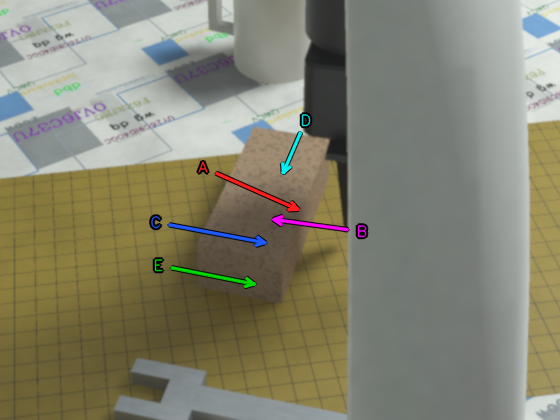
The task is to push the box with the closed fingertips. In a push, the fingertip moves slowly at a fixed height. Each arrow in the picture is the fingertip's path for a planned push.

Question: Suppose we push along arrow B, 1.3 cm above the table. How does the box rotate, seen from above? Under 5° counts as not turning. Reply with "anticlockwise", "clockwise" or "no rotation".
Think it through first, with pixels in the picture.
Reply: The push goes from [347, 229] to [273, 219].
In the picture, it goes mostly left.
The center of mass is at [267, 210]. Projected to the push's height, it's at [267, 217].
The push's line passes through the center of mass.
Pushing left, through the center of mass, slides it with almost no turn.
Answer: no rotation
